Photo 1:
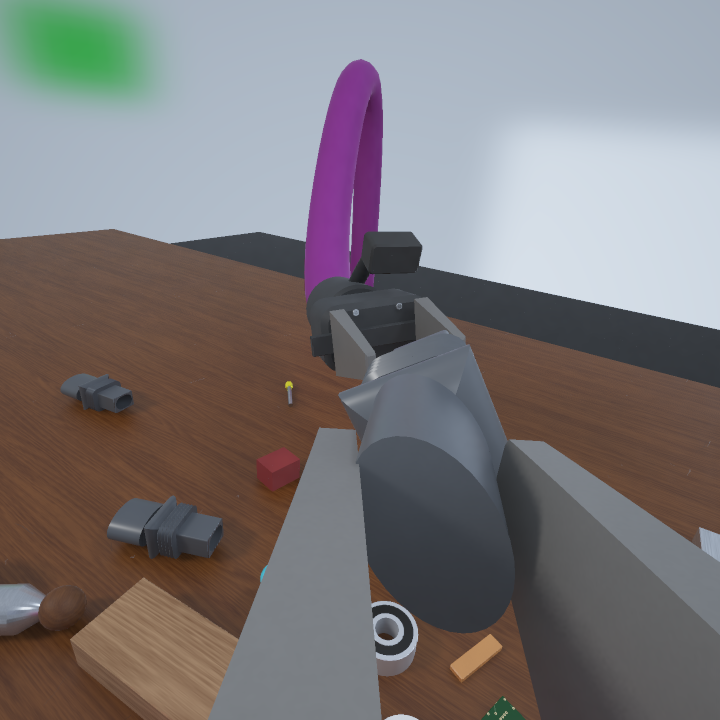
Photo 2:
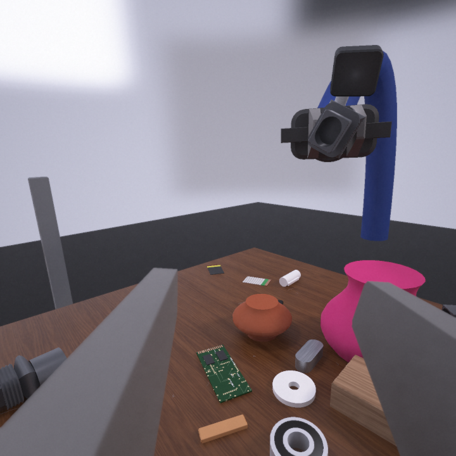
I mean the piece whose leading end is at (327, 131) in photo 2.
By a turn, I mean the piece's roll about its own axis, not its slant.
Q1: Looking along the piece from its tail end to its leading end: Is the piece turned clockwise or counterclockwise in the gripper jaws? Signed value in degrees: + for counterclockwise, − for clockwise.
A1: 29
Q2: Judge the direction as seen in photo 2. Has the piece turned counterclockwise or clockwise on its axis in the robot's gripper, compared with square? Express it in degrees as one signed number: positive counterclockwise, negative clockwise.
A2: -29
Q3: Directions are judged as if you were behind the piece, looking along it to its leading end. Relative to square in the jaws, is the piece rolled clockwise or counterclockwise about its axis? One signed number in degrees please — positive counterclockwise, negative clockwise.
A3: 29
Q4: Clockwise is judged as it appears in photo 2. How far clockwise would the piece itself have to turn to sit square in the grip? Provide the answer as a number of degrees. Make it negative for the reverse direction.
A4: -29
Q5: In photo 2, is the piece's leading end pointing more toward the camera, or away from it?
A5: toward
